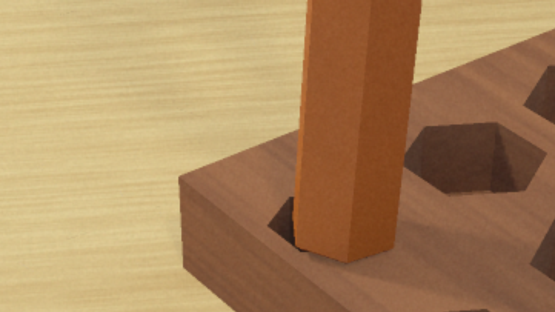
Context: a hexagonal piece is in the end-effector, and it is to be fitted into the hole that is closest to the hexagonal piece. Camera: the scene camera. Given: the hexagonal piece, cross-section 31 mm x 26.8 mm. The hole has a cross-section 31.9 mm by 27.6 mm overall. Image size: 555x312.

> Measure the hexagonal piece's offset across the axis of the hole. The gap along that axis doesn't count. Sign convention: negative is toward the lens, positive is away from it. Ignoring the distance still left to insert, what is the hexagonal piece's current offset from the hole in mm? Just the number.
-8
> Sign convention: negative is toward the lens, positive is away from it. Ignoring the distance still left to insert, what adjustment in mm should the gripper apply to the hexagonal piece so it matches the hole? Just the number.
8
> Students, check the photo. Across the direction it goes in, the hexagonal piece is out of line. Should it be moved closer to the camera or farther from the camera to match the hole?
Farther
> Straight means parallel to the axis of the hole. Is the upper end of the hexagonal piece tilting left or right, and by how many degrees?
Right, 3.1 degrees
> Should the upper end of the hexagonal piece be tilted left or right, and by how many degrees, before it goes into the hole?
Left, 3.1 degrees
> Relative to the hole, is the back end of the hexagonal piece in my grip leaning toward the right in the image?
Yes
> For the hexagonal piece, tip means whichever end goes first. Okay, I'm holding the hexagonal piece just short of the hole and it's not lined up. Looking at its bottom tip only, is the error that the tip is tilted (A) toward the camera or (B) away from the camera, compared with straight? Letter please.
A
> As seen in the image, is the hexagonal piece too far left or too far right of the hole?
Too far right
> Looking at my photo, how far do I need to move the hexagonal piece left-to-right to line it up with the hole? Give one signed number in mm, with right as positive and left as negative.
-5 mm
